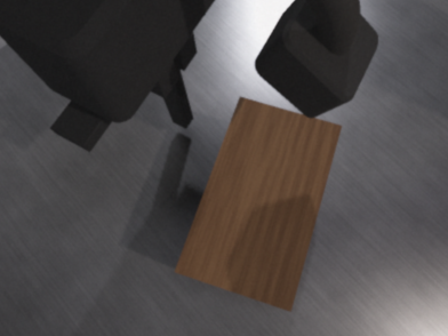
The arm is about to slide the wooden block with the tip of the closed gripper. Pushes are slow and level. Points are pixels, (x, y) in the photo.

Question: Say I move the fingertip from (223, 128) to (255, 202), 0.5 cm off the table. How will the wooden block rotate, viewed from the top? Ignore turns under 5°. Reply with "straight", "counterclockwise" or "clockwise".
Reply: clockwise
